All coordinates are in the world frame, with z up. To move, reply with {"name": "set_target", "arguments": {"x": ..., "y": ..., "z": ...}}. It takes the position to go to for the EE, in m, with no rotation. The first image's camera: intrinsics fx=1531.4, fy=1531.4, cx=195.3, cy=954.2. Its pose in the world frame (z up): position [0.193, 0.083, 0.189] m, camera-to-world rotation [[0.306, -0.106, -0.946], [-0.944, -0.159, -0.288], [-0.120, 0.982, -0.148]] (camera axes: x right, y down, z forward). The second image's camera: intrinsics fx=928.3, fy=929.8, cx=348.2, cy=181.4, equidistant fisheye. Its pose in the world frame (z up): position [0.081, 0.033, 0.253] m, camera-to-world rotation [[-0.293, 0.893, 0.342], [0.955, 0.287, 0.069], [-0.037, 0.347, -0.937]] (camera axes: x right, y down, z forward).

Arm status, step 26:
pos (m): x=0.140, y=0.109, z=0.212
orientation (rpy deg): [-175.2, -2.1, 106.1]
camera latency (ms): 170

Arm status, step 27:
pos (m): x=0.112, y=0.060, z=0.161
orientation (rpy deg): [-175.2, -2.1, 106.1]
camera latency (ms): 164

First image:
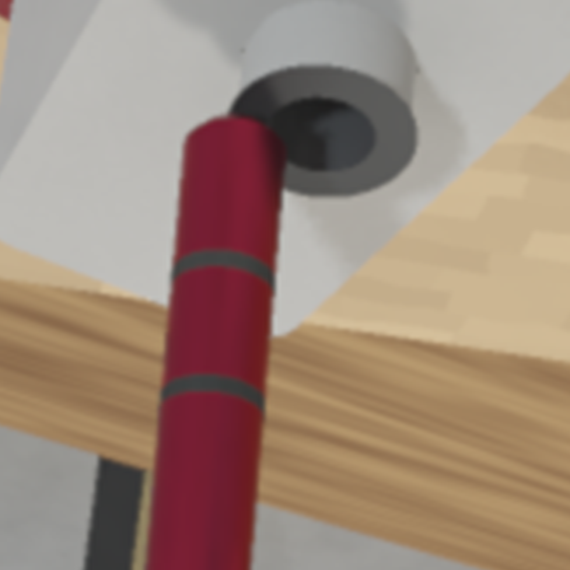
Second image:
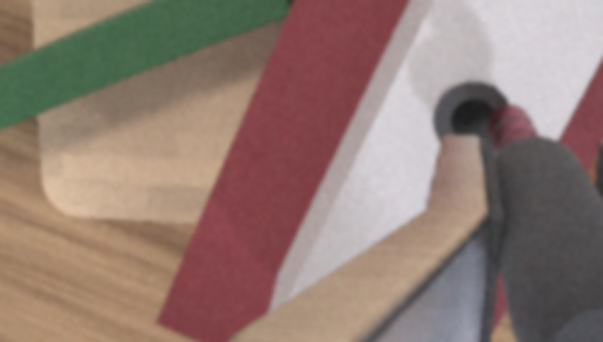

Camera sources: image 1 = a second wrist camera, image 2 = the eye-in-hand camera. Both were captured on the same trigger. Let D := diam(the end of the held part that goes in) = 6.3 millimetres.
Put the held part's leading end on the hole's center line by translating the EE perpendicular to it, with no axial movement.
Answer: {"name": "set_target", "arguments": {"x": 0.113, "y": 0.055, "z": 0.161}}
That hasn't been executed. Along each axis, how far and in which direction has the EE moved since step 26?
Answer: x=-0.028, y=-0.049, z=-0.051
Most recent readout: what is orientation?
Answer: [-175.2, -2.1, 106.1]
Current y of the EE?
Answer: 0.060 m
